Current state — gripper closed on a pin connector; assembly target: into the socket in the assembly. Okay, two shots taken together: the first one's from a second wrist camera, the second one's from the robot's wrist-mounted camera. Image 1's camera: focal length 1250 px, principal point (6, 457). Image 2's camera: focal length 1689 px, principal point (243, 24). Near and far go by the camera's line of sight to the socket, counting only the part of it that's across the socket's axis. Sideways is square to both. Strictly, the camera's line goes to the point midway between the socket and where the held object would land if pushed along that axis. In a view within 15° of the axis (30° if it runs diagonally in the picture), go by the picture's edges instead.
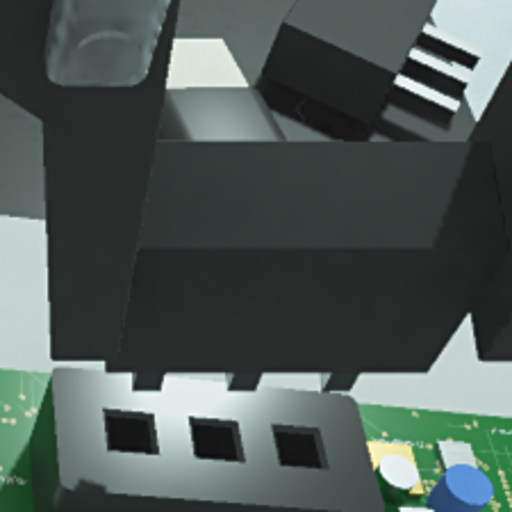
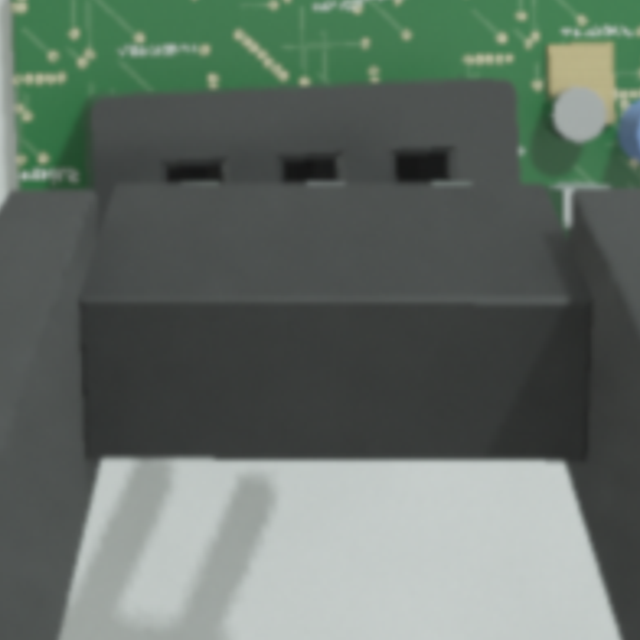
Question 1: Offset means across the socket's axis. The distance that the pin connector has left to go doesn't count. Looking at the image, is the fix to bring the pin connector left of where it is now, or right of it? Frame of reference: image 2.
The fix is to bring it right.

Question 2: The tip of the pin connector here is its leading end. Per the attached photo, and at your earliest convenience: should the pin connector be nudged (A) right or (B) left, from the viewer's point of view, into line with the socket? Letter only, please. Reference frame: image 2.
A

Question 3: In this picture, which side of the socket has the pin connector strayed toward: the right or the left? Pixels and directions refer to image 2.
It has strayed toward the left.

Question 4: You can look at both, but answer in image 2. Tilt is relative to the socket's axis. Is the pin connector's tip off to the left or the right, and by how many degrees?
The right, 10°

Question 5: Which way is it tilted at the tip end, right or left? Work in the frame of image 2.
right

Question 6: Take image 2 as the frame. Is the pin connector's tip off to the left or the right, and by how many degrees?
The right, 10°

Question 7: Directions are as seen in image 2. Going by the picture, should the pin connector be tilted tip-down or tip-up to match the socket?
tip-down

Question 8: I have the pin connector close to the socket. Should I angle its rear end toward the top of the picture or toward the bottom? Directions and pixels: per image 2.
Top
